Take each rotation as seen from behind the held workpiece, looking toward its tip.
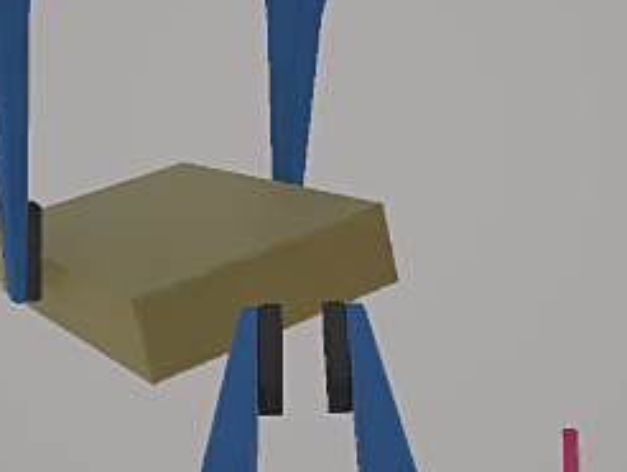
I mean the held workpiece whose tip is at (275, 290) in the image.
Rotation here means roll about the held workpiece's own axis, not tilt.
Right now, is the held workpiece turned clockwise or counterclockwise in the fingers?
clockwise

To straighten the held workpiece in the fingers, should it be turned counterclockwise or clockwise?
counterclockwise
